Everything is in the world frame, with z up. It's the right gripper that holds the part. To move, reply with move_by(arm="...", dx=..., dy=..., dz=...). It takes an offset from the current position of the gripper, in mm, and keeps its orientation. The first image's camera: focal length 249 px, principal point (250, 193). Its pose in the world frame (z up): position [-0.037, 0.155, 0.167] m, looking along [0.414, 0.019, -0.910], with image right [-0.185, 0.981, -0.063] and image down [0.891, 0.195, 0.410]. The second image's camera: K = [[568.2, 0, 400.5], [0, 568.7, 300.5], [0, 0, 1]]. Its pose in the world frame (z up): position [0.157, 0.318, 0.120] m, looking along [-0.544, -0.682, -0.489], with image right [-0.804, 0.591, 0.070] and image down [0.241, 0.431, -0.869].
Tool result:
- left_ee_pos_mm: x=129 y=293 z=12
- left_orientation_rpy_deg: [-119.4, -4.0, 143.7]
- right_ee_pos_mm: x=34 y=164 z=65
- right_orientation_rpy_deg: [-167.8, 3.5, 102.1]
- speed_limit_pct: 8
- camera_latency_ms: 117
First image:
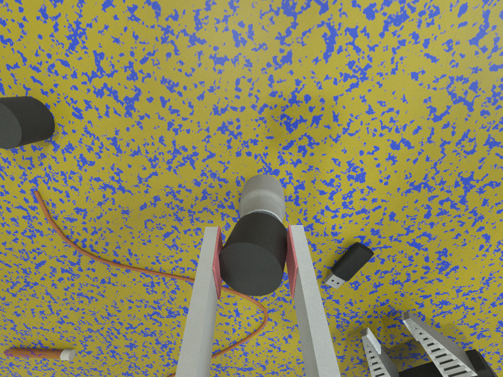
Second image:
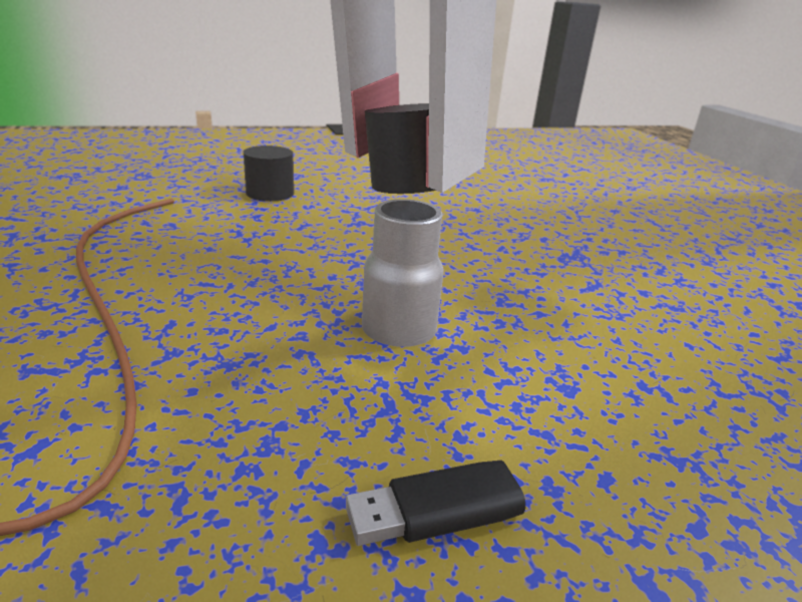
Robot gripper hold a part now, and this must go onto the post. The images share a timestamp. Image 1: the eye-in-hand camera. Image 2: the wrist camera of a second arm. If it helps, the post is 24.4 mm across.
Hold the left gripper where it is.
move_by(arm="left", dx=0, dy=0, dz=0)
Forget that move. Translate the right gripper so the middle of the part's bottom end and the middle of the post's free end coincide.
move_by(arm="right", dx=1, dy=0, dz=-9)
